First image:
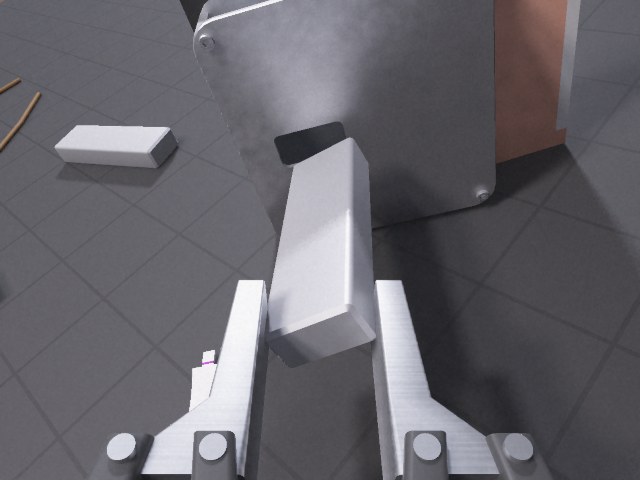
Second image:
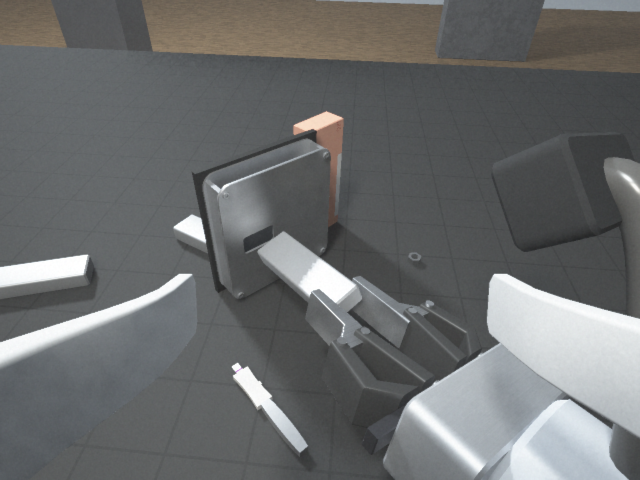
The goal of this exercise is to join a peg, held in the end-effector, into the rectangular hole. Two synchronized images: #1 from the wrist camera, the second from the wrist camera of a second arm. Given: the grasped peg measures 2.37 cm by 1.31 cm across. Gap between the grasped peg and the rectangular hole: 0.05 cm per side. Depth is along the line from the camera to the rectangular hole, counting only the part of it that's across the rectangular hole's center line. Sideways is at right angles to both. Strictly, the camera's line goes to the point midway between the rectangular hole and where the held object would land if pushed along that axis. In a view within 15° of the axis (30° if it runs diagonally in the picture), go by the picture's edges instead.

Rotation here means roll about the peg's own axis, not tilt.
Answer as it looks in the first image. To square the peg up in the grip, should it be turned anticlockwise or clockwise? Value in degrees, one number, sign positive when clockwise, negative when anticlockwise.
31
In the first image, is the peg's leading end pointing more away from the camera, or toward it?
away
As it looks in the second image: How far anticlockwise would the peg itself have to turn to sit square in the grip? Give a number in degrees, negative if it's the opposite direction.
-31
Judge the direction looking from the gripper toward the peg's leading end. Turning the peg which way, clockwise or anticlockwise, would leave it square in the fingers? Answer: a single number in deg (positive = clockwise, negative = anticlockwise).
31
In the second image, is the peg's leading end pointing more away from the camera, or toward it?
away
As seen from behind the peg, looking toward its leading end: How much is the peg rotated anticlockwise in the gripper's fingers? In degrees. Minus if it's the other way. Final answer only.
31
